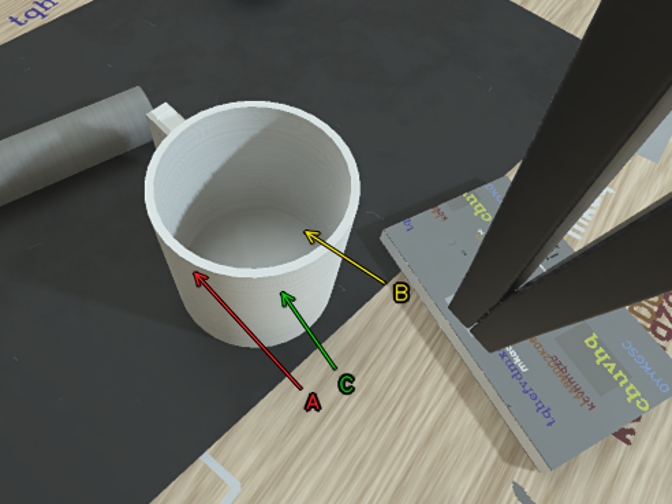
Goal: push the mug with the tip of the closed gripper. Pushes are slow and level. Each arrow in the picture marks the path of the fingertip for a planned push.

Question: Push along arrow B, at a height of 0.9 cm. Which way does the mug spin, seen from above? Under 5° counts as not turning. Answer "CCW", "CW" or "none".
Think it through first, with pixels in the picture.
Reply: The push goes from (384, 282) to (306, 232).
In the picture, it goes mostly left.
The center of mass is at (246, 232). Projected to the push's height, it's at (248, 257).
The push's line passes above the center of mass.
Pushing left, above the center of mass, turns it counterclockwise.
Answer: CCW
